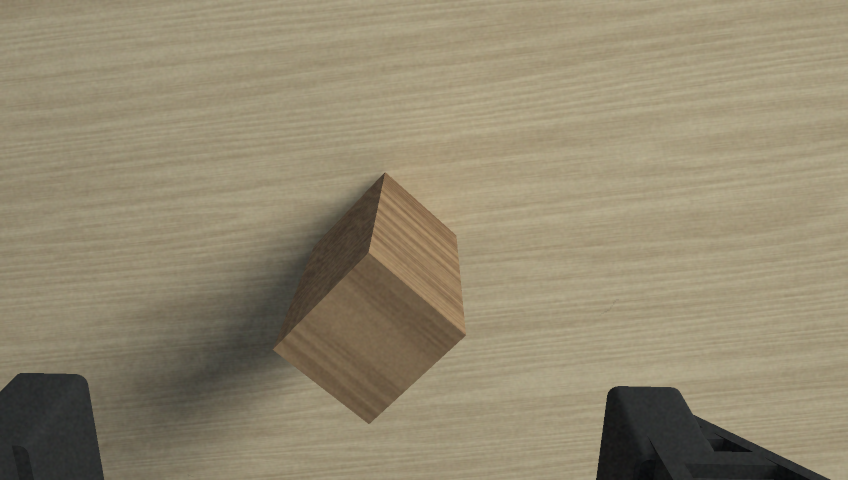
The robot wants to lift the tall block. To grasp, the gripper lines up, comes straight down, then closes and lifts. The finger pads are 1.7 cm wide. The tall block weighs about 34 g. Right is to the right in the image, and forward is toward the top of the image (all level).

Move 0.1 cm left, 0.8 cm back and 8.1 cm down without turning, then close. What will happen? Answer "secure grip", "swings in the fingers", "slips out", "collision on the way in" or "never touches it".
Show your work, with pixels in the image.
Open fingertips: [235, 263] and [521, 269]
Their height above the table: 3.5 cm
Way in: clear.
The fingers overlap it by 2.7 cm from their tips.
Width at the pads: 4.1 cm
Once gripped, the pads press on it about 10° from head-on.
Weight: about 34 g
Center of mass: [378, 284], 0.7 cm horizontally from the middle of where it's gripped
The pads can hold that.
Answer: secure grip
